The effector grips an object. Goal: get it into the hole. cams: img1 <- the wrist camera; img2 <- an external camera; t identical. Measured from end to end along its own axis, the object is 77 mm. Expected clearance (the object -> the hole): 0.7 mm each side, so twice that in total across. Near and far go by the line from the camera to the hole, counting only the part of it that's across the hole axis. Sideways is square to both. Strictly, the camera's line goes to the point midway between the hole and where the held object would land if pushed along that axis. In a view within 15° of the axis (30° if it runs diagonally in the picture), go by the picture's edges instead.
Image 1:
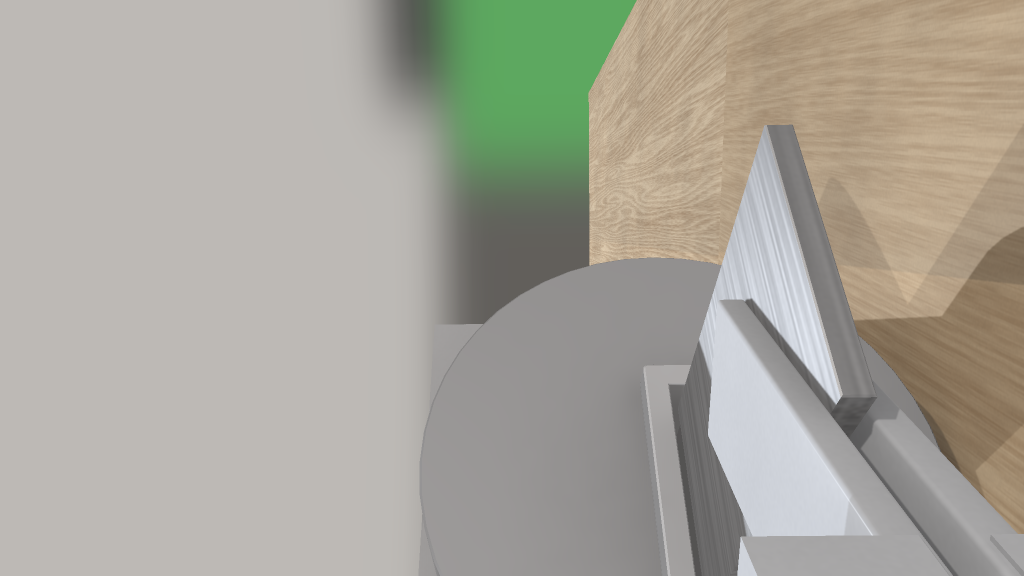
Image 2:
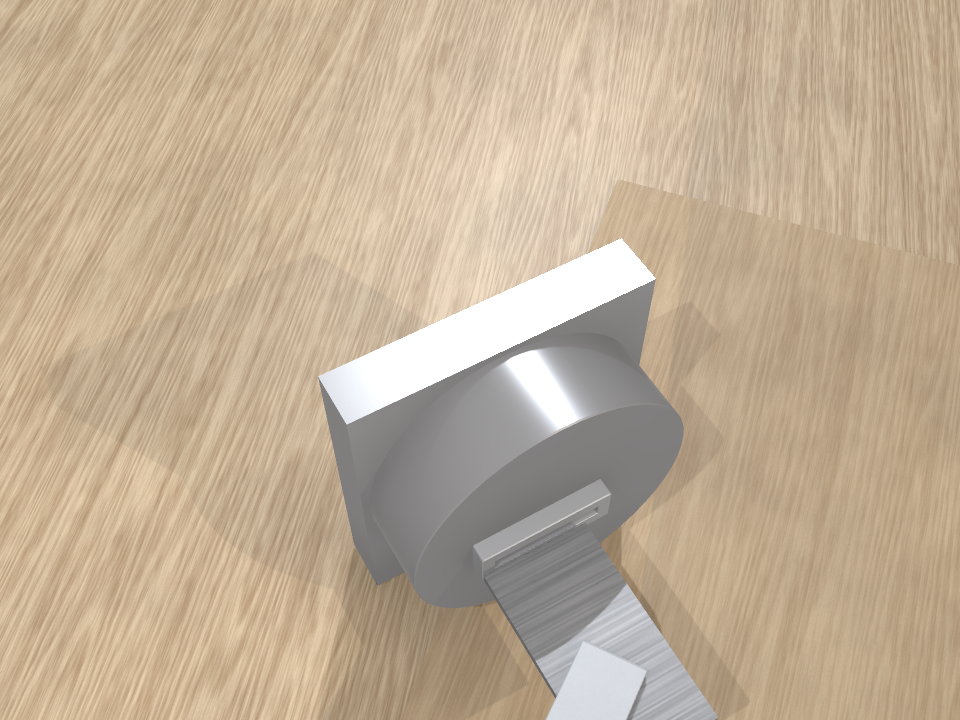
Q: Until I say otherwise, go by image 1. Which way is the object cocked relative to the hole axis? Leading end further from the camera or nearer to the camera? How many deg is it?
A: 1 deg further
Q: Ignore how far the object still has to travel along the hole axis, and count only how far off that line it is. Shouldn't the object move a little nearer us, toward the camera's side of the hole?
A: No
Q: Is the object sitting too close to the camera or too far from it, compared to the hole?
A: Too close
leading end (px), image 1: (700, 502)
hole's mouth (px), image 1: (694, 475)
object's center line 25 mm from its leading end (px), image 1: (726, 444)
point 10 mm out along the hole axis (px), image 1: (703, 452)
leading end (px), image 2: (534, 551)
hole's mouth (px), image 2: (547, 536)
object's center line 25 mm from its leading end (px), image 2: (573, 611)
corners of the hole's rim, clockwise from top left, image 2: (495, 561), (598, 506), (597, 513), (495, 568)
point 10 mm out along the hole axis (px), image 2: (563, 560)
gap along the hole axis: 2 mm
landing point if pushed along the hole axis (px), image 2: (531, 545)
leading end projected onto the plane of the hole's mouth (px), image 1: (698, 507)
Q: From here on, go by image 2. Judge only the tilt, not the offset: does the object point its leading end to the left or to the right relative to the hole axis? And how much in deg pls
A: 1 deg right
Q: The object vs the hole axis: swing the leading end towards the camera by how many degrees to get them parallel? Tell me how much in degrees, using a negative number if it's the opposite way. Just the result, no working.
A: 0
